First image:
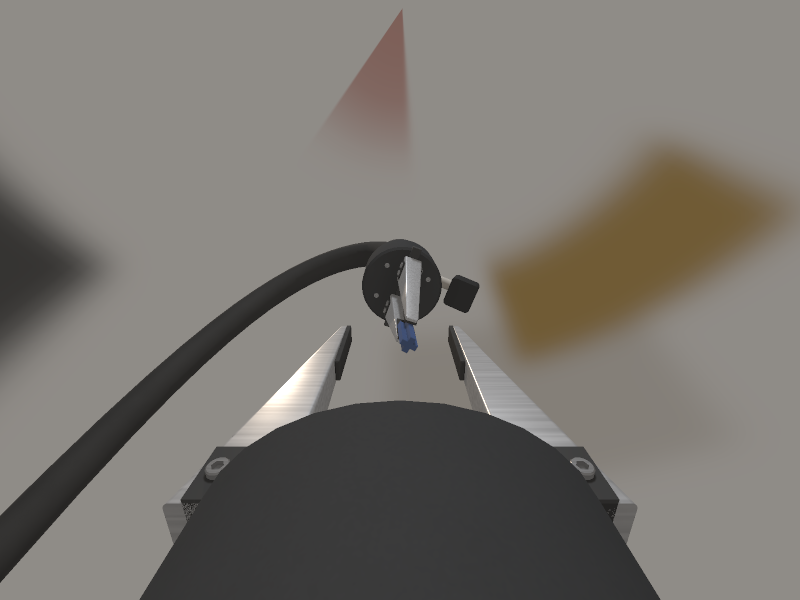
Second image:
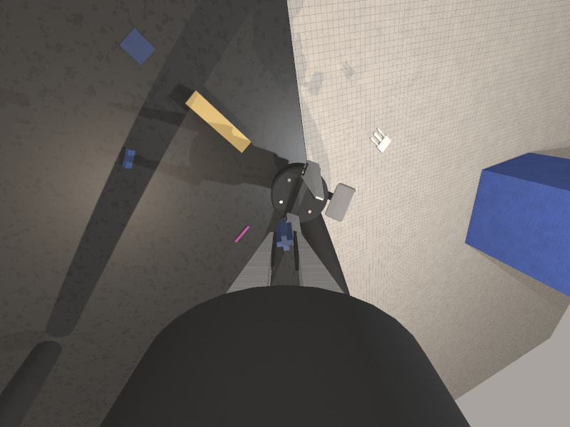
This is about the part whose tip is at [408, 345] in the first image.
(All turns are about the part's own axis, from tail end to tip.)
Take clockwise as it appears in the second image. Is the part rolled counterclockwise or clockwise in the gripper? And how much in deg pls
11° counterclockwise
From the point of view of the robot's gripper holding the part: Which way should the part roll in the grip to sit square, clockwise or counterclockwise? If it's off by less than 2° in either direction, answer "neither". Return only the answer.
Clockwise
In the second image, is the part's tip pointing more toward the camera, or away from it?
Away
